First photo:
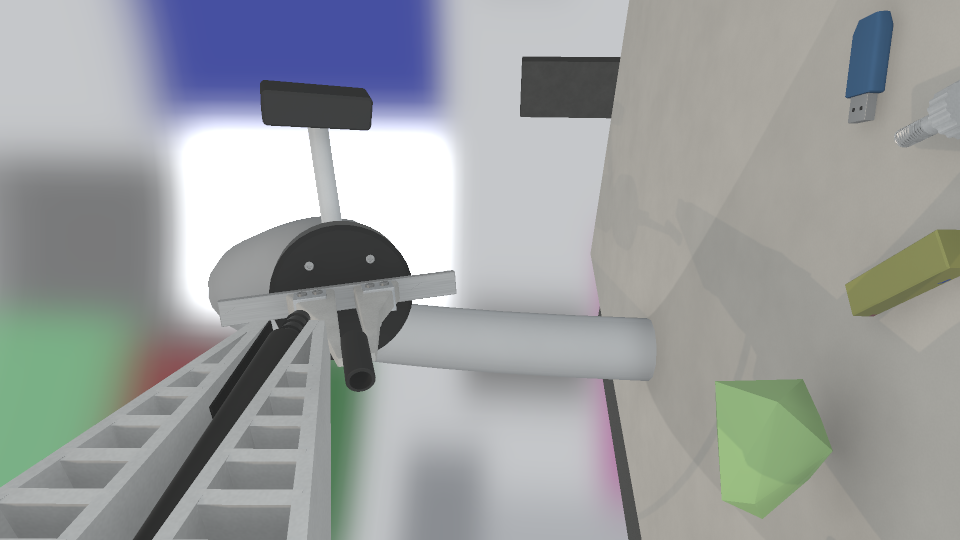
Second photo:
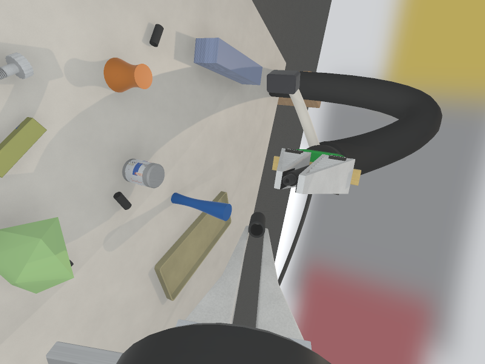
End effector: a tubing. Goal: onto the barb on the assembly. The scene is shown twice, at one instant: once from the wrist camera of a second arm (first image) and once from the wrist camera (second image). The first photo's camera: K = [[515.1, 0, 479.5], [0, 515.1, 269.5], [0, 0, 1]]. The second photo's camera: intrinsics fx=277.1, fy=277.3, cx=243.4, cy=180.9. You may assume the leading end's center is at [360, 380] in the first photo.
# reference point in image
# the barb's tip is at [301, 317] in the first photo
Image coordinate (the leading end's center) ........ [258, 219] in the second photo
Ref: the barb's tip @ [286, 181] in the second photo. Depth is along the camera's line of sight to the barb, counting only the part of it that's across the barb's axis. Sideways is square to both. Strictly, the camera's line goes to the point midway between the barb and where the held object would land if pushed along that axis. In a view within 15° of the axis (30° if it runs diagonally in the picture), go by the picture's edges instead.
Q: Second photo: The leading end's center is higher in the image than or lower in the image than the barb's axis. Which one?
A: Lower
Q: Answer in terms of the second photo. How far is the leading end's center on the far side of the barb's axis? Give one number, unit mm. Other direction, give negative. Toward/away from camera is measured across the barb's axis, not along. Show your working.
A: The second photo: leading end at [258, 219], barb at [286, 181]
The first photo: leading end at [360, 380], barb at [301, 317]
Let g be the gap along the axis, d the offset away from the second photo's camera, and s the offset downward in the second photo
s ≈ 12.8 mm
In the second photo it looks 30.4 mm out along the axis: 0.27 g + 0.96 d - 0.11 s = 30.4
In the first photo it looks -10.1 mm out along the axis: 0.6 g - 0.11 d - 0.79 s = -10.1
Solving: g = 5.8 mm, d = 31.5 mm
Answer: 31.5
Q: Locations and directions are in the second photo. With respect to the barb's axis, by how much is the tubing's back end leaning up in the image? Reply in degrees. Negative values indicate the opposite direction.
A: -11
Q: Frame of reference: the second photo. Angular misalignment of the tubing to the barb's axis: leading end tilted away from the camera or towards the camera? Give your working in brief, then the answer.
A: Leading end at [258, 219]
20 mm back along its center line: [256, 227]
If it were straight, that would be at [247, 226]
The difference has a component of 6.7 px towards the camera
At about 1.35 px/mm, that's 6.7 / 1.35 = 5.0 mm
Its back end leans asin(5.0 / 20) = 14° that way, so its leading end points away from the camera
Answer: Away
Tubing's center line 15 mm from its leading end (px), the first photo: [356, 356]
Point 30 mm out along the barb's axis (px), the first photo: [326, 275]
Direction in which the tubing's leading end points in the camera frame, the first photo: [0.30, 0.46, -0.84]
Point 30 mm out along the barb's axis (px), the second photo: [274, 186]
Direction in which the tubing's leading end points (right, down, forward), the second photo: [0.09, -0.14, 0.99]
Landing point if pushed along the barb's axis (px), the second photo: [260, 217]
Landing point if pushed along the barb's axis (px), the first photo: [357, 391]
